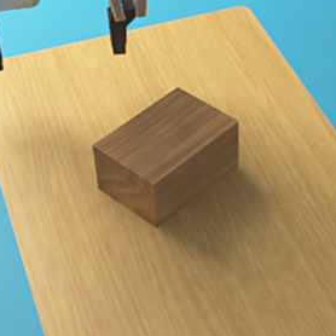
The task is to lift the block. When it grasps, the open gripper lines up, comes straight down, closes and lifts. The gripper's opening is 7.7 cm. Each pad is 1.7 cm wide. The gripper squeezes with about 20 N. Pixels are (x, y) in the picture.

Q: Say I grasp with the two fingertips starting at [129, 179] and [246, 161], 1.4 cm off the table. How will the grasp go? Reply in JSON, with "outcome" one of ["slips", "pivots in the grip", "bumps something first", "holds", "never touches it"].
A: {"outcome": "bumps something first"}
